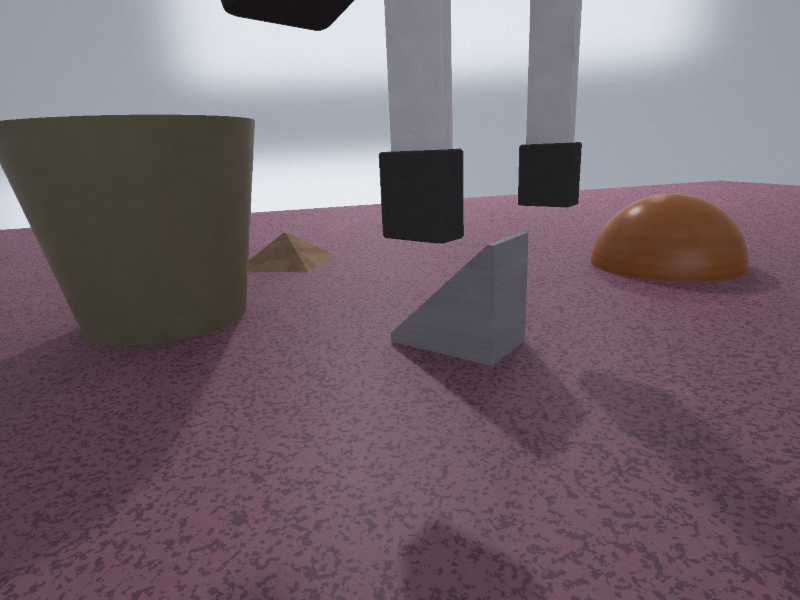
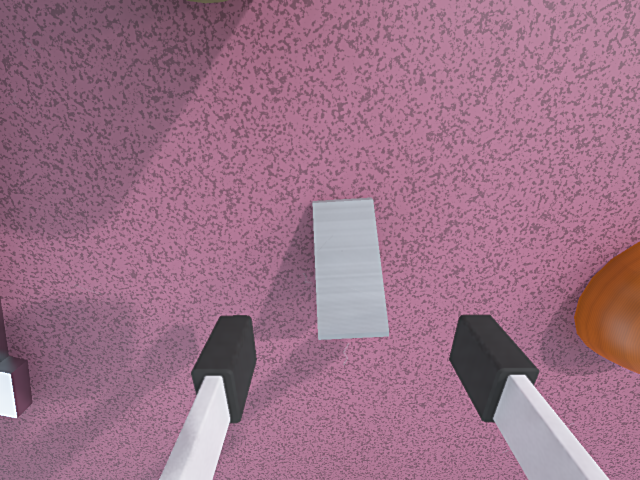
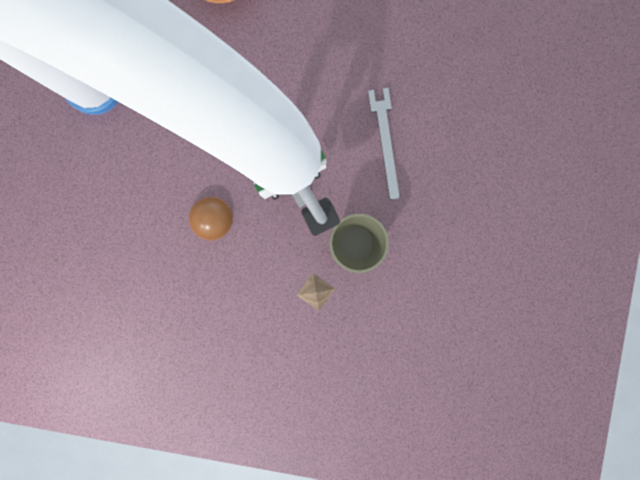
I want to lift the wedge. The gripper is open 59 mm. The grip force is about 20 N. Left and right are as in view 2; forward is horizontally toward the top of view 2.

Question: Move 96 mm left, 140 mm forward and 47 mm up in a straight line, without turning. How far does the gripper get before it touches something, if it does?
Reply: About 97 mm
